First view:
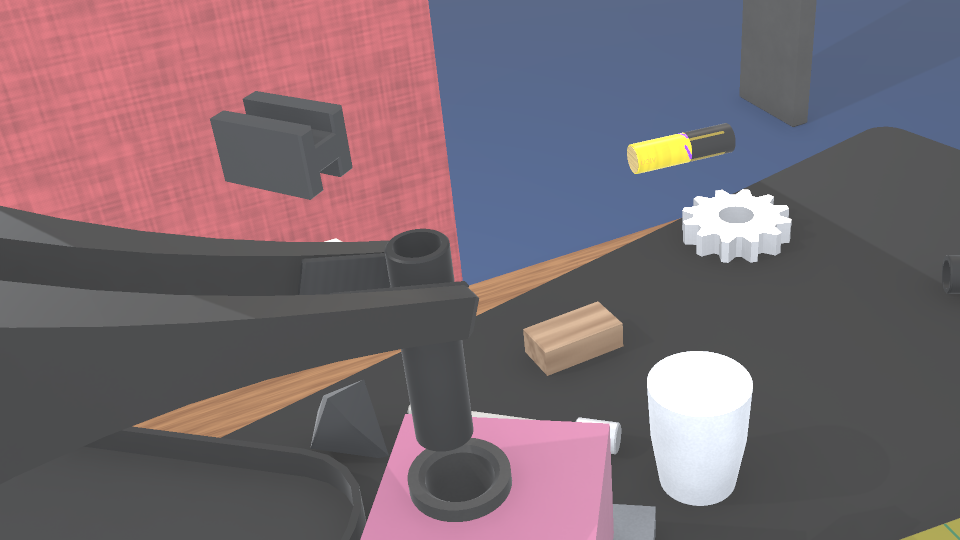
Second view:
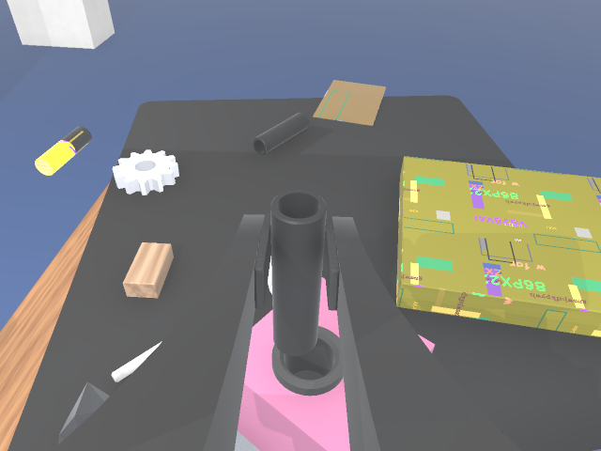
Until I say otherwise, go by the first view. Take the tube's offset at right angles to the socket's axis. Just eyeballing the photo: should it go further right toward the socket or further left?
It should go further right.

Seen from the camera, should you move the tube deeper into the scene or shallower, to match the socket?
Shallower

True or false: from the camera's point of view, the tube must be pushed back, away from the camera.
False

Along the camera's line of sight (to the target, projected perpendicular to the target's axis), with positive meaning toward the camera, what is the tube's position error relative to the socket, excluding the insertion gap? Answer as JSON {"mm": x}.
{"mm": -5}
